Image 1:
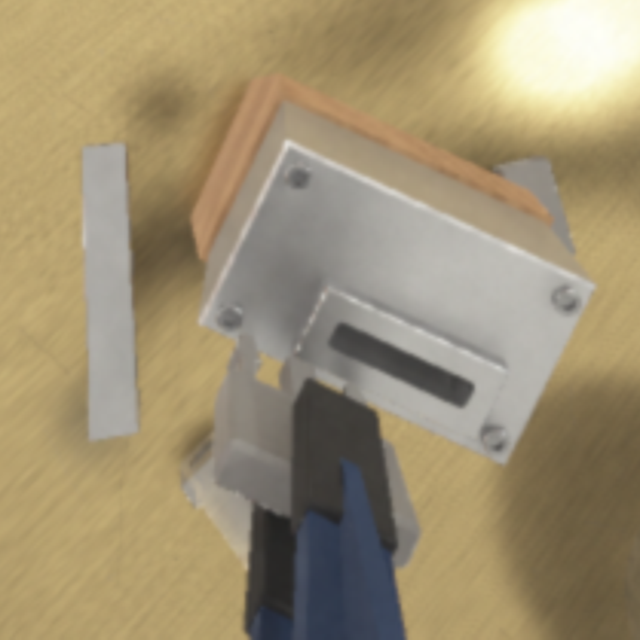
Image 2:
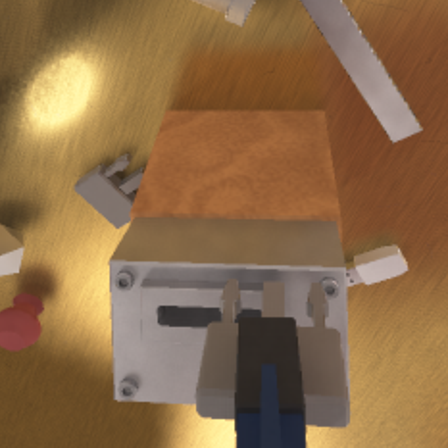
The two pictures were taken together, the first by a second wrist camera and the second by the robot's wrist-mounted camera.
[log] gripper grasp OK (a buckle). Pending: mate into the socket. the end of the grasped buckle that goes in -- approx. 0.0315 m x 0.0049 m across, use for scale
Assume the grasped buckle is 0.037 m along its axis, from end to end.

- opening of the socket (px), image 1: (401, 365)
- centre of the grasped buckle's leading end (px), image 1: (296, 369)
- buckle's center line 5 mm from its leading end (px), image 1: (298, 383)
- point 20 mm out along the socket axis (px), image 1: (422, 439)
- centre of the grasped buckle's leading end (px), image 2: (274, 287)
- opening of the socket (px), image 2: (209, 317)
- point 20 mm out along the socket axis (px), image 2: (198, 370)
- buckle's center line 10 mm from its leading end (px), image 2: (273, 314)
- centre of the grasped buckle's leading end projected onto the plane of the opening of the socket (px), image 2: (274, 286)
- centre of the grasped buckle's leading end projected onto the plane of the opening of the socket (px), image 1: (296, 367)

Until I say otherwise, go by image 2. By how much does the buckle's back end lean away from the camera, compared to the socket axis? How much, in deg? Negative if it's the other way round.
+6

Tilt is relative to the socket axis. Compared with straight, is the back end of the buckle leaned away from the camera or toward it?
Away from the camera

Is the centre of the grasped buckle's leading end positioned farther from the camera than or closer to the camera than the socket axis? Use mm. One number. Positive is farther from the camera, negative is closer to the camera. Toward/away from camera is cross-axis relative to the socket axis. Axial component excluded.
-13.2

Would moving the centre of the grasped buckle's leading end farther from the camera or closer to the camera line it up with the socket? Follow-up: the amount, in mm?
farther, 13.2 mm
